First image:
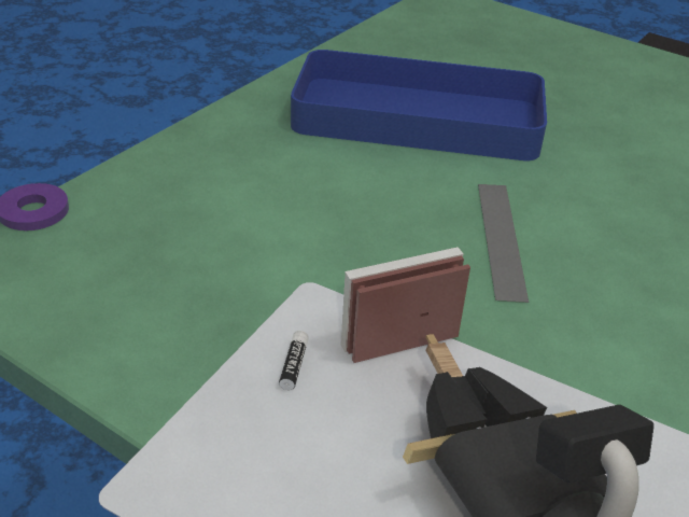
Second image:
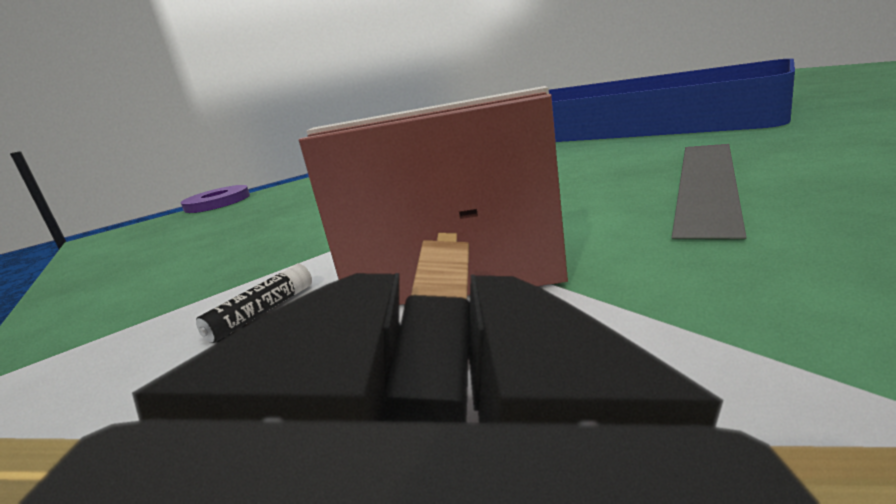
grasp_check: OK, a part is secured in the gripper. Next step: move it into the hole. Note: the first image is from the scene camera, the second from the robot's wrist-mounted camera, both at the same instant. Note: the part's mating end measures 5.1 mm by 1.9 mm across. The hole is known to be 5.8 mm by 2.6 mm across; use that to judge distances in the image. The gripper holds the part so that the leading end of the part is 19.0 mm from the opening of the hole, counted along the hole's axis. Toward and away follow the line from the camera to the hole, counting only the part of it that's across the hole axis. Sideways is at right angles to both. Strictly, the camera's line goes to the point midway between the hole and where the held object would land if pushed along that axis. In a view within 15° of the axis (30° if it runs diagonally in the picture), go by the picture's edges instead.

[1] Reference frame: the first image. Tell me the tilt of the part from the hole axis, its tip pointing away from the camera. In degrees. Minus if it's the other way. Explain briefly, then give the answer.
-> If it were straight, the part would be seen about 51° from end-on
It's seen about 56° from end-on
Its rear end leans 56 - 51 = 5° farther from the camera, so its tip points closer to the camera
=> -5
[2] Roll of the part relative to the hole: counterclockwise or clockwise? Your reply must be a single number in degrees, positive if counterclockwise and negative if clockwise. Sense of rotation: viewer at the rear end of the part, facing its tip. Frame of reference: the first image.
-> -12
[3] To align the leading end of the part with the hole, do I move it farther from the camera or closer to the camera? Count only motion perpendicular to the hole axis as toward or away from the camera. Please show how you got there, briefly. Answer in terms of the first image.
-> The first image: tip at [429, 335], hole at [424, 314]
The second image: tip at [447, 236], hole at [468, 214]
Let g be the gap along the axis, d the offset away from the first image's camera, and s the offset to the right in the first image
s ≈ -4.8 mm
In the first image it looks 12.4 mm out along the axis: 0.77 g + 0.64 d = 12.4
In the second image it looks -5.8 mm across the axis (right is positive): 0.63 d + 0.78 s = -5.8
Solving: g = 18.8 mm, d = -3.3 mm
=> farther
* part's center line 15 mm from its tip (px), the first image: [439, 353]
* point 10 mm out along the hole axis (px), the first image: [431, 324]
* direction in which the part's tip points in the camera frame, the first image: [-0.33, -0.68, 0.66]
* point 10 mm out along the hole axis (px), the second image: [468, 224]
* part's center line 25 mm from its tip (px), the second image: [441, 284]
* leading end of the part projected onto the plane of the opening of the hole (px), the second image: [450, 215]
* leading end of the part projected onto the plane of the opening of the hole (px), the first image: [416, 316]
